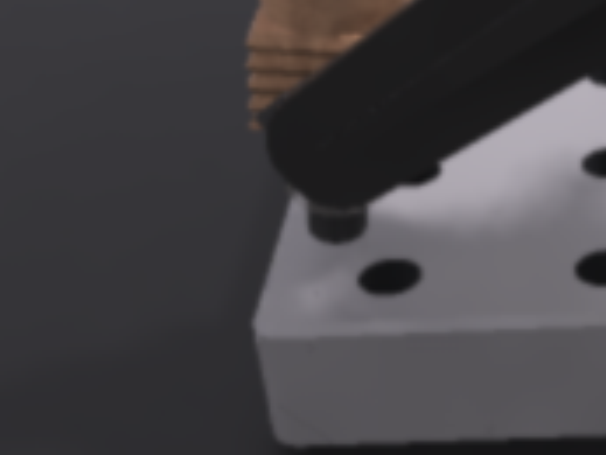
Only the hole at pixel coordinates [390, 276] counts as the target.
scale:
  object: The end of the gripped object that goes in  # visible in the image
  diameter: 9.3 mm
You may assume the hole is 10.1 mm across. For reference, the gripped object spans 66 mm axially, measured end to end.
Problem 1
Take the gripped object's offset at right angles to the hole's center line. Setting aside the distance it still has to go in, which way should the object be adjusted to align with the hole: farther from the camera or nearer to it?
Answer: Nearer
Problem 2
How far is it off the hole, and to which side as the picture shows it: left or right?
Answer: 6.8 mm to the left
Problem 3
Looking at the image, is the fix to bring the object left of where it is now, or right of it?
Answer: The fix is to bring it right.
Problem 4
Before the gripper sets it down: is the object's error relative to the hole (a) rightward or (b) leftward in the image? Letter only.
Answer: b
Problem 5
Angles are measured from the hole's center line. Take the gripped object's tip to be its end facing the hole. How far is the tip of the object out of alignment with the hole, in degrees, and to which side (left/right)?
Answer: 7 degrees, left
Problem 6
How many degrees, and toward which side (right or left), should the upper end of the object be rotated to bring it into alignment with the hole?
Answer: 7° to the left
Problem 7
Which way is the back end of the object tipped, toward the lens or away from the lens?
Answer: Toward the lens
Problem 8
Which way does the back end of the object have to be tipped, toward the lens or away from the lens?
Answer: Away from the lens
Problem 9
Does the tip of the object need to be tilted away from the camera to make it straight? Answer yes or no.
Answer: no
